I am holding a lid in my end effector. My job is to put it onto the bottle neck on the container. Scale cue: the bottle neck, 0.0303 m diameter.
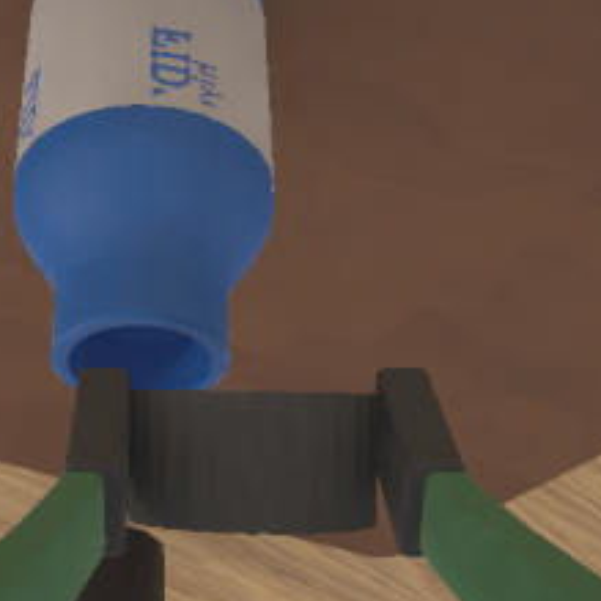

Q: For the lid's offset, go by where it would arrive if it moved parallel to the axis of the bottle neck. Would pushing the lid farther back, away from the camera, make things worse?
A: No
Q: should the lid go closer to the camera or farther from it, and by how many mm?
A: farther from the camera, 17.6 mm
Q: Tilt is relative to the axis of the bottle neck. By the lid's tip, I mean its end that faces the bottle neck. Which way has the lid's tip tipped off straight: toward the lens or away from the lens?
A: Toward the lens, by 29°.
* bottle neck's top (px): (140, 364)
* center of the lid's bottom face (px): (252, 392)
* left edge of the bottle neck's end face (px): (55, 365)
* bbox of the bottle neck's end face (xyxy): [55, 318, 225, 405]
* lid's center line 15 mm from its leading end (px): (251, 493)
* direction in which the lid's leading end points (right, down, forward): [0.02, -0.99, 0.10]
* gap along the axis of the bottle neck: 15.4 mm
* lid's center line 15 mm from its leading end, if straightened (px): (256, 484)
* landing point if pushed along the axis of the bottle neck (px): (249, 306)
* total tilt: 29°
